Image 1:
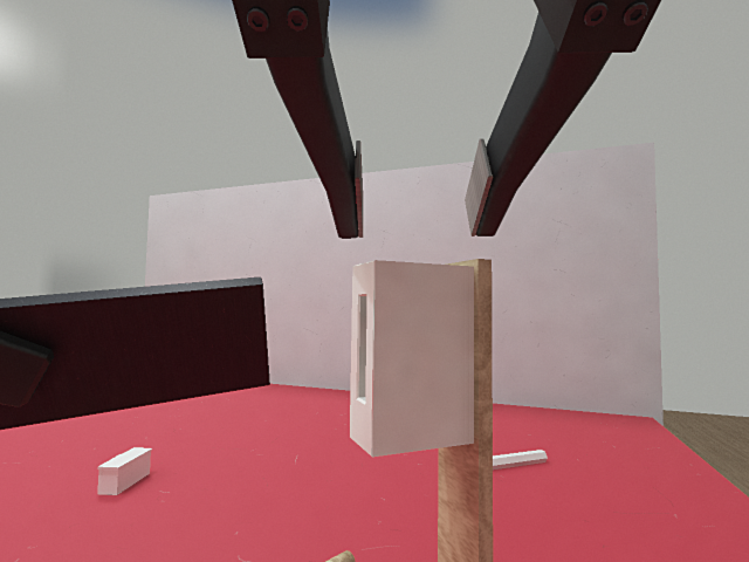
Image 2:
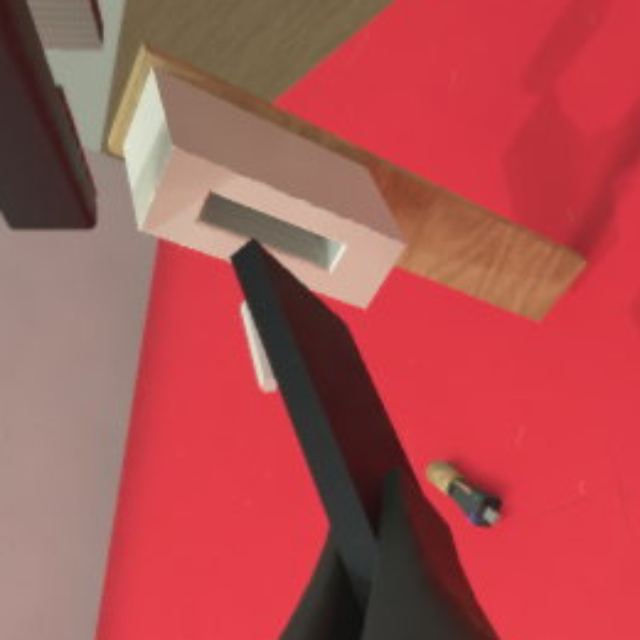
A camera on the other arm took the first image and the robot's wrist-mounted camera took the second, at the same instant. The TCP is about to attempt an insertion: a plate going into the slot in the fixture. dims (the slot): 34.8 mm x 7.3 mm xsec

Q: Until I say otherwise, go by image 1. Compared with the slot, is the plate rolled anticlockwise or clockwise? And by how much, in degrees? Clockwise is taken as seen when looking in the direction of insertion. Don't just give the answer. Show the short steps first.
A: Across its tip, its midline runs from x=262, y=280 to x=269, y=379
Matched to the slot, that would run from x=260, y=276 to x=271, y=388
So it's rolled about 24° clockwise
Final answer: 24 degrees clockwise
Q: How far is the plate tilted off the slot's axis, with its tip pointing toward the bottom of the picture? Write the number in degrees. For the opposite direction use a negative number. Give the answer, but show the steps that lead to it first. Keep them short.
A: Tip at x=265, y=332
50 mm back along its center line: x=67, y=357
If it were straight, that would be at x=62, y=334
The difference has a component of 23.7 px toward the bottom of the picture
At about 3.99 px/mm, that's 23.7 / 3.99 = 5.9 mm
Its back end leans asin(5.9 / 50) = 7° that way, so its tip points toward the top of the picture
Final answer: -7
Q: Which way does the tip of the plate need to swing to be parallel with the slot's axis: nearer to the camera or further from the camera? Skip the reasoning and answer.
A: Further
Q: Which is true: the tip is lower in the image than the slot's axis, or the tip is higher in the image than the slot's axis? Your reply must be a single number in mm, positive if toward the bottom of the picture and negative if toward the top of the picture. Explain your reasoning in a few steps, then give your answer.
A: Tip at x=265, y=332, slot at x=361, y=347
Gap along the axis ≈ 32.5 mm
Pushed straight in, it lands at x=367, y=331
Its miss has a component of 15.9 px toward the top of the picture
Scale that way ≈ 3.03 px/mm
Offset = 15.9 / 3.03 = 5.2 mm
Final answer: -5.2
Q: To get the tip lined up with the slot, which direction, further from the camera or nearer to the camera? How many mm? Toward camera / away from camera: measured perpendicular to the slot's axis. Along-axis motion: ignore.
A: 5.3 mm further
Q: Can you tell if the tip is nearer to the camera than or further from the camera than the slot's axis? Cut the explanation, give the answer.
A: Nearer
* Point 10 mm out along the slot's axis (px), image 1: x=333, y=348
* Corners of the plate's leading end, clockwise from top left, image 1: x=261, y=276, x=263, y=284, x=270, y=385, x=268, y=374
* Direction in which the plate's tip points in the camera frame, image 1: [0.94, -0.09, 0.32]
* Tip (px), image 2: x=292, y=292
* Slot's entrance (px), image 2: x=274, y=234
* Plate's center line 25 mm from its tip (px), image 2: x=330, y=383
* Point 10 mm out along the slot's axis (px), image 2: x=283, y=258
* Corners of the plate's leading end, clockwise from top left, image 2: x=228, y=256, x=253, y=236, x=346, y=323, x=325, y=338
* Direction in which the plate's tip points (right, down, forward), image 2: [-0.33, -0.82, 0.47]
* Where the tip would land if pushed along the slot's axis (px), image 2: x=261, y=207
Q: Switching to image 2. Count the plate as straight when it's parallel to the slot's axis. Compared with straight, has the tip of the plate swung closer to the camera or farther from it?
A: closer
